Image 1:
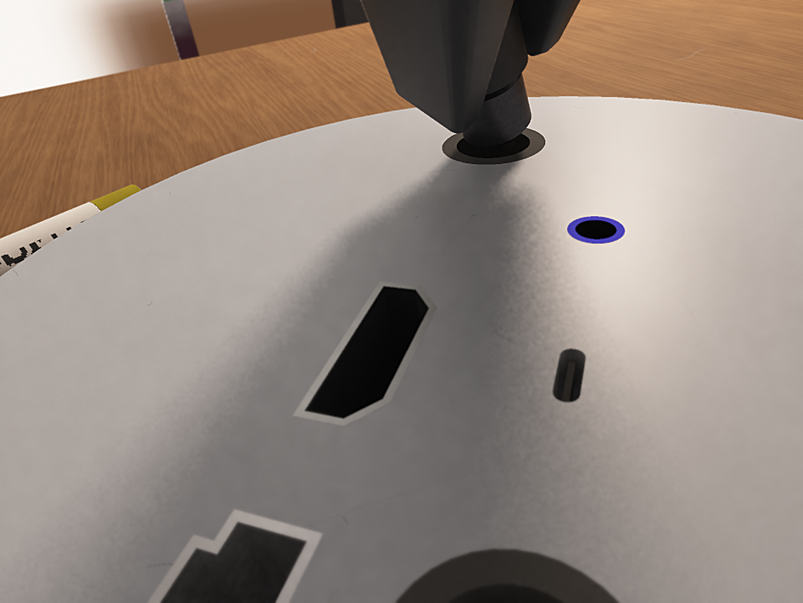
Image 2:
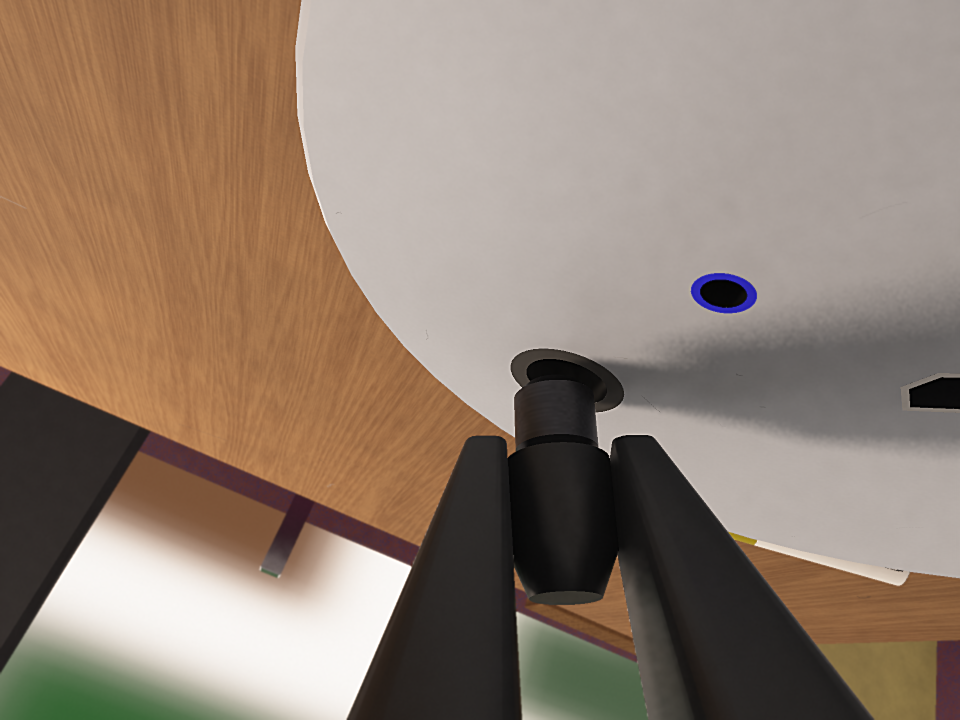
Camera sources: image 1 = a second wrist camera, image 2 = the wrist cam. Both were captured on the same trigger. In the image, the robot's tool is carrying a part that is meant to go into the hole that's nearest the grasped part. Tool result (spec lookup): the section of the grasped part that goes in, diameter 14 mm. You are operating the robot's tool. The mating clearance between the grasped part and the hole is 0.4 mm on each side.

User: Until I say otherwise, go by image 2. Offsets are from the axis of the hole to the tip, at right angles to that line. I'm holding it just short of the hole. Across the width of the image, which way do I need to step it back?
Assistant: To the right.
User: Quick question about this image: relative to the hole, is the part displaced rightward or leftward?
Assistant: It's displaced leftward.
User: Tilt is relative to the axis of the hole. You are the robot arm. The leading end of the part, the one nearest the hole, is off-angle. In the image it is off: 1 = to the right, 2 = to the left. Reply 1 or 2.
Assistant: 2
